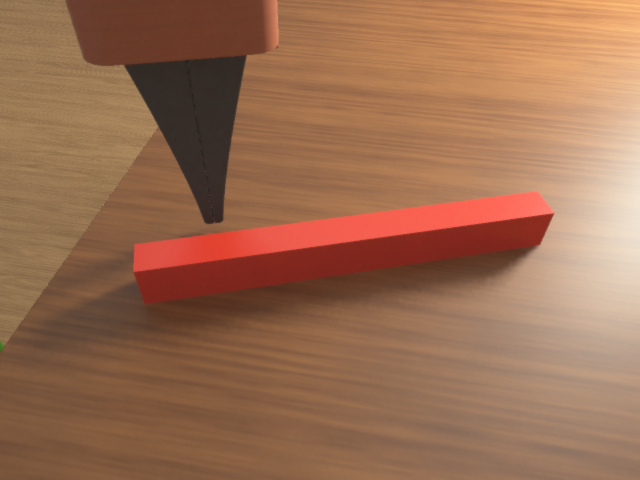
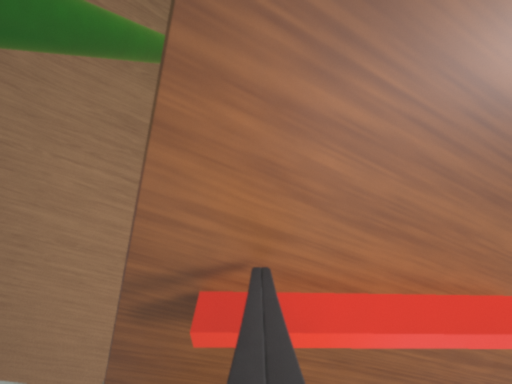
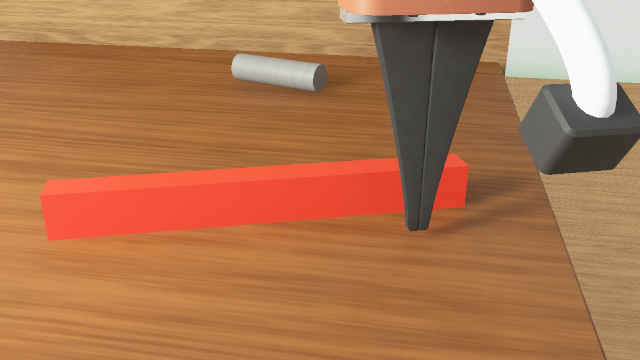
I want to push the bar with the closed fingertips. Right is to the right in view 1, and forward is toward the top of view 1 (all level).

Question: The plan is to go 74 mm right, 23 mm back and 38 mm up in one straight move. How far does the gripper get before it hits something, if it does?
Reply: All the way
